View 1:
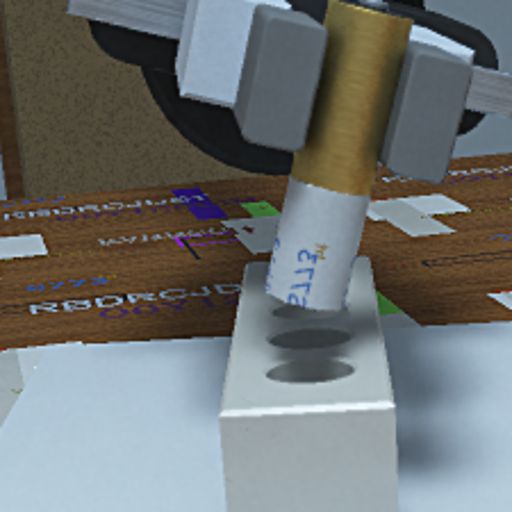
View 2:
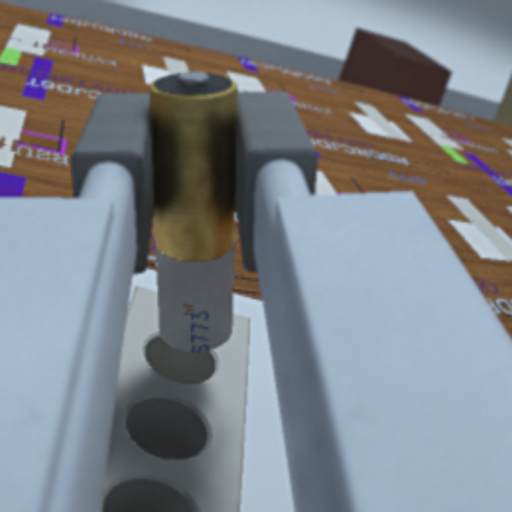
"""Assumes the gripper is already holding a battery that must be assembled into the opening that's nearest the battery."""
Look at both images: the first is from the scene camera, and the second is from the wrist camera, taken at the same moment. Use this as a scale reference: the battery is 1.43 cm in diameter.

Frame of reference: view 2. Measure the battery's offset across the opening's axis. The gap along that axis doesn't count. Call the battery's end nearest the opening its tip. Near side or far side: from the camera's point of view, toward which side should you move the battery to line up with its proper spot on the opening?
Far side

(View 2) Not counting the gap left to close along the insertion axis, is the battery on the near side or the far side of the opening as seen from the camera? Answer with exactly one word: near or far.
near

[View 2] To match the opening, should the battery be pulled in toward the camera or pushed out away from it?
Pushed out

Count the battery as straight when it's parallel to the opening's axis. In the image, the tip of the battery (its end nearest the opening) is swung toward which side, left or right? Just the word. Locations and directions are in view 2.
right
